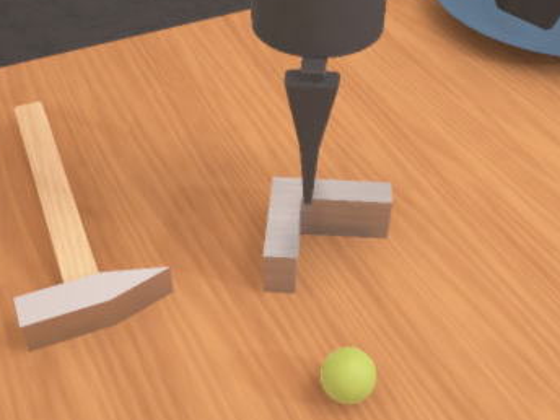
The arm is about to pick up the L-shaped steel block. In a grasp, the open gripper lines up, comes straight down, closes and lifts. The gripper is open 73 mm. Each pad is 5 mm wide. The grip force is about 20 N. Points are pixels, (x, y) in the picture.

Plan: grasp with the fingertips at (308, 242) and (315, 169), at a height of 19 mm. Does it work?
Yes
